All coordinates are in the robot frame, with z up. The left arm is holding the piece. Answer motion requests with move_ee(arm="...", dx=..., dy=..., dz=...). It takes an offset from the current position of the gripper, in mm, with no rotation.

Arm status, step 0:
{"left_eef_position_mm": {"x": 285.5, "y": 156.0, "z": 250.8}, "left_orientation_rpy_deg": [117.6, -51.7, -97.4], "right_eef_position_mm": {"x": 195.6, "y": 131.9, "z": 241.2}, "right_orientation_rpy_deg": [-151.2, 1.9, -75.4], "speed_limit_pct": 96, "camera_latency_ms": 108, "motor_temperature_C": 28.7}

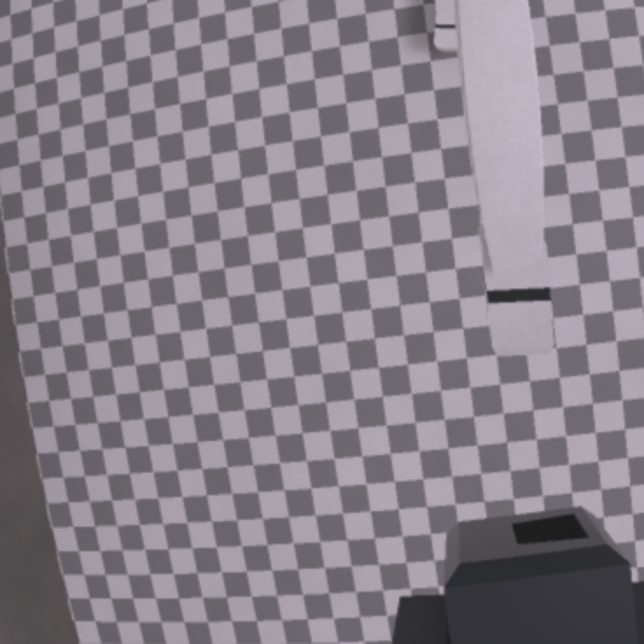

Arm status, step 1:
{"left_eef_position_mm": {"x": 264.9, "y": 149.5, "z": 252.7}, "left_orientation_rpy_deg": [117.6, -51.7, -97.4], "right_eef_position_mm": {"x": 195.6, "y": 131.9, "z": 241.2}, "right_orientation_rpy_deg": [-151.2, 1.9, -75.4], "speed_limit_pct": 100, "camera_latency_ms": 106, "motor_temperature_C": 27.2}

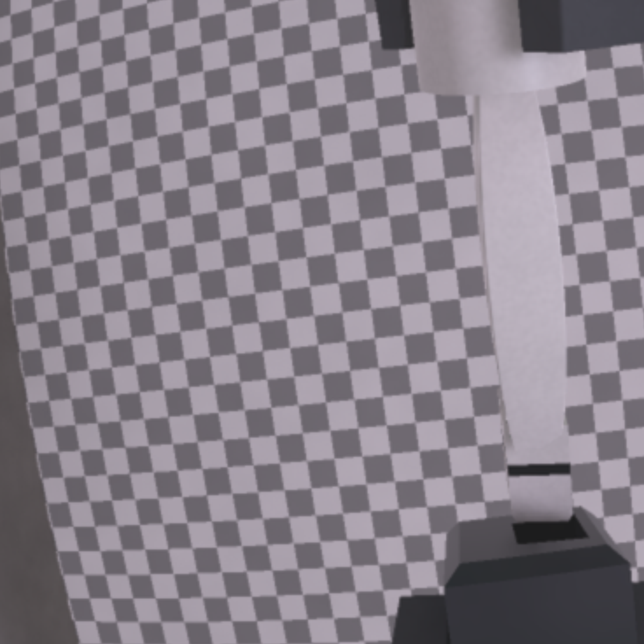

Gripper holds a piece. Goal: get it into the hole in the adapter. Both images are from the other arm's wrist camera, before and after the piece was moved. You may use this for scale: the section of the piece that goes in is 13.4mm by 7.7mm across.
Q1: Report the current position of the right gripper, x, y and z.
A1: {"x": 195.6, "y": 131.9, "z": 241.2}
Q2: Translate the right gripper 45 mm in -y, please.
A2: move_ee(arm="right", dx=0.0, dy=-45.0, dz=0.0)
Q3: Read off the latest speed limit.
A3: 100%
